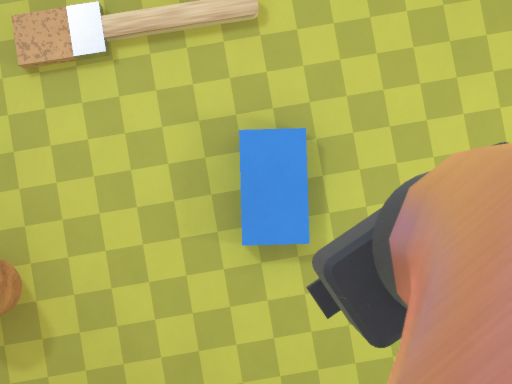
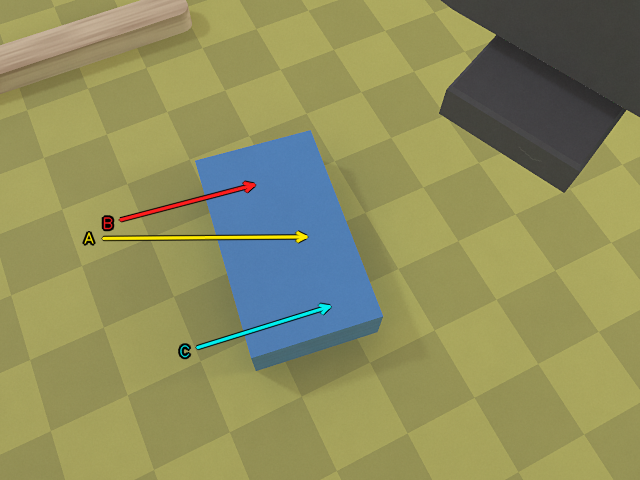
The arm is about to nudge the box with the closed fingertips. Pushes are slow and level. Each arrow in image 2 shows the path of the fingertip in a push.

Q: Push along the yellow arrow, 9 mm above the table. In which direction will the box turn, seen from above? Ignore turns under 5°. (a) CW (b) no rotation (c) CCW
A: a
